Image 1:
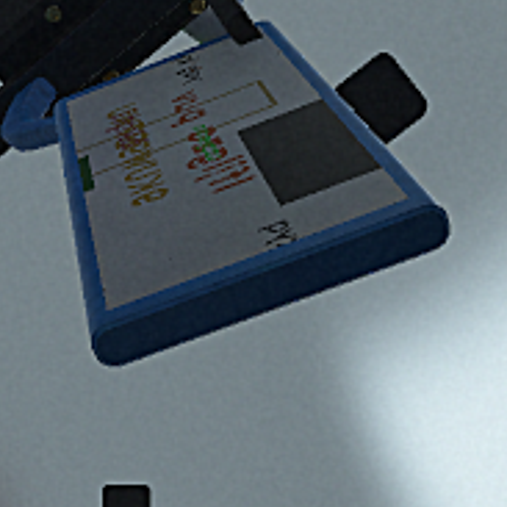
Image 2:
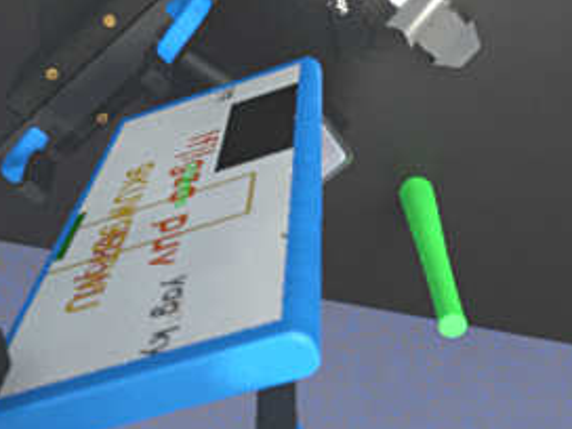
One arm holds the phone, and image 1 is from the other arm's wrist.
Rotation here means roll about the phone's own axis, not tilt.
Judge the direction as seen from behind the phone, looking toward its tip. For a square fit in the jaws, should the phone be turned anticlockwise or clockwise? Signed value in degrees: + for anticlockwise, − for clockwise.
-19.9
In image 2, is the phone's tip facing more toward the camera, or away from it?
away
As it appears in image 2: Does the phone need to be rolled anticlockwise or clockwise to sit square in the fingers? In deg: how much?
19.9° clockwise
